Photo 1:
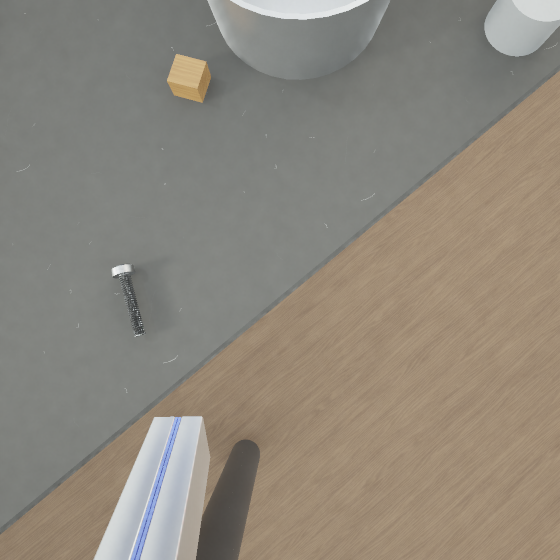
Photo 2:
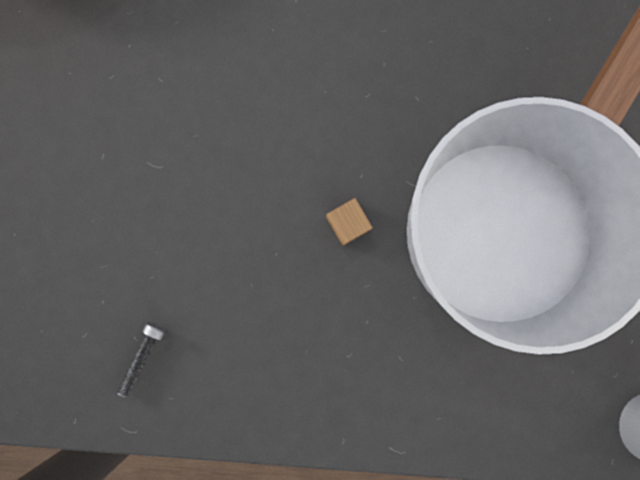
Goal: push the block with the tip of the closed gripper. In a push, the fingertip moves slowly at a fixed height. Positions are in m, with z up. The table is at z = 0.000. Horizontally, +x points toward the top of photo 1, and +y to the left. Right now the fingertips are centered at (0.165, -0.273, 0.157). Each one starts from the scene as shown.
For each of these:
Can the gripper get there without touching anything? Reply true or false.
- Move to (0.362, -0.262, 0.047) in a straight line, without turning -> true
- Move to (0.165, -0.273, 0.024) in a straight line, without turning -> true
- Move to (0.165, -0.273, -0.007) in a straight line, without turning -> false
